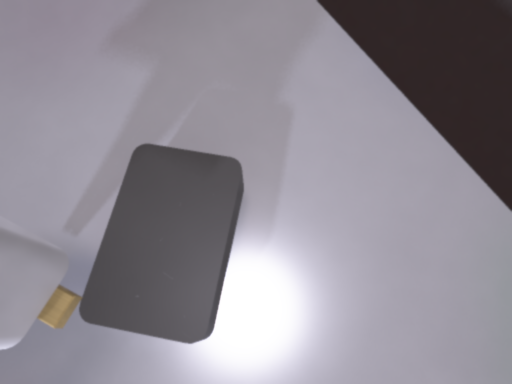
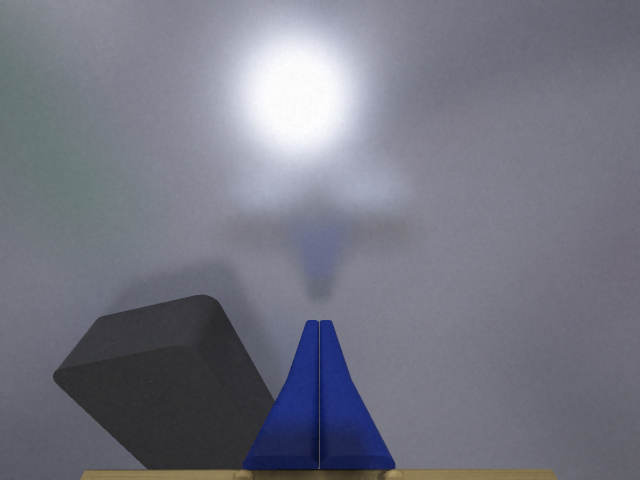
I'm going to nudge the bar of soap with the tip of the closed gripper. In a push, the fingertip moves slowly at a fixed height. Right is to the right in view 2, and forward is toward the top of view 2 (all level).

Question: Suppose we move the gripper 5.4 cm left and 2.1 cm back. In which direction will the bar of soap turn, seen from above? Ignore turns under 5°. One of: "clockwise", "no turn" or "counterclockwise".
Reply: counterclockwise

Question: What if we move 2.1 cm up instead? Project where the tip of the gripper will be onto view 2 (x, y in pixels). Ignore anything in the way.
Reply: (319, 379)

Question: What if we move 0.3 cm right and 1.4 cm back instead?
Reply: (326, 356)
